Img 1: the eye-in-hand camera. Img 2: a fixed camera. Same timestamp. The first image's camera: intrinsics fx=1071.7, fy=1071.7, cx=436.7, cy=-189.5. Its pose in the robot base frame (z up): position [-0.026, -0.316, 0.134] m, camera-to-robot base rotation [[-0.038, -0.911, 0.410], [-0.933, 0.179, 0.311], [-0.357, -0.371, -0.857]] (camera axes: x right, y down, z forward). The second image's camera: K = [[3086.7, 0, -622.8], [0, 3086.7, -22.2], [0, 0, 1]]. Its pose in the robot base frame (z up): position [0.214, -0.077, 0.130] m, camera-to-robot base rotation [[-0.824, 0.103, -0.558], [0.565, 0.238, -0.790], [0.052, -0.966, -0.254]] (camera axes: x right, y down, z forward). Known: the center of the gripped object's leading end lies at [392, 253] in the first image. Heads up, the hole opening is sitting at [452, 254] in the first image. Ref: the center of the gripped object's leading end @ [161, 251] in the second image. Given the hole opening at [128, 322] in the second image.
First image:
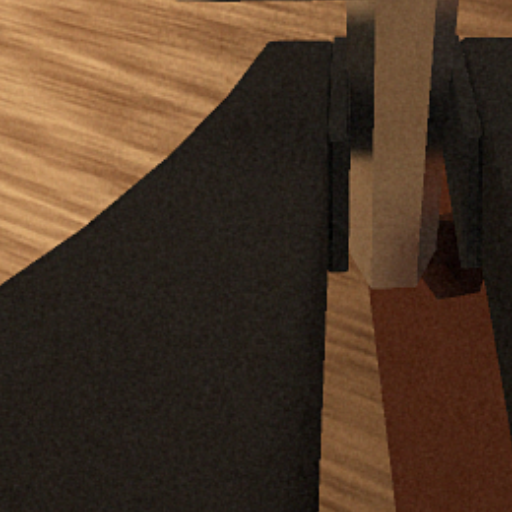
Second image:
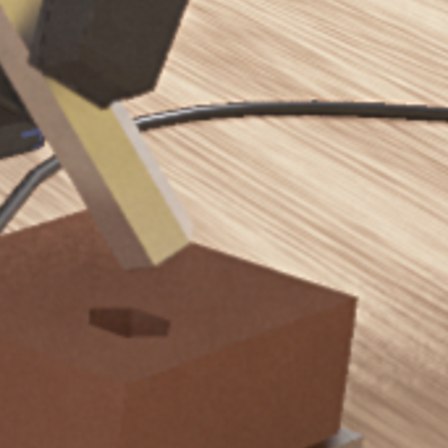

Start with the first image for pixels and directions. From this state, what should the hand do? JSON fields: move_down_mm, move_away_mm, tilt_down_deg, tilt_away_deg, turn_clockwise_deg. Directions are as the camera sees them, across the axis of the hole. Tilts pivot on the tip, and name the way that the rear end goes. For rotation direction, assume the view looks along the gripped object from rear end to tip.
{"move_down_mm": -0.2, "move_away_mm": -3.1, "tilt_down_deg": 27, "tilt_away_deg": 23, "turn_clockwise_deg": -2}

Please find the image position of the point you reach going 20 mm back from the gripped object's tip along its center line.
[397, 139]

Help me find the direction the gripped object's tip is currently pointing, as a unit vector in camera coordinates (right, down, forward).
[-0.05, 0.76, 0.65]

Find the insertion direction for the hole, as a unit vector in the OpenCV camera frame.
[0.36, 0.37, 0.86]

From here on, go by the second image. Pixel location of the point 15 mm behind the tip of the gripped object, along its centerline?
[88, 127]

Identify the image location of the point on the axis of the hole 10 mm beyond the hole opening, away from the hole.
[139, 229]

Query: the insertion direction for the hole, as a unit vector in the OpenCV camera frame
[-0.05, 0.97, 0.25]

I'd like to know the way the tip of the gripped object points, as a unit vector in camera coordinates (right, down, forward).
[0.53, 0.84, 0.15]

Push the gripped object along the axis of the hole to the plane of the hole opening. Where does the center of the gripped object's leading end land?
[151, 332]

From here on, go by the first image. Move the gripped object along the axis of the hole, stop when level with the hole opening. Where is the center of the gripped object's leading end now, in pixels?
[424, 254]

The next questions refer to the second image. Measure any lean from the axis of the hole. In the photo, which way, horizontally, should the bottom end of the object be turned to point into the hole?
Left

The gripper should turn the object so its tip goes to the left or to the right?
So the tip goes to the left.
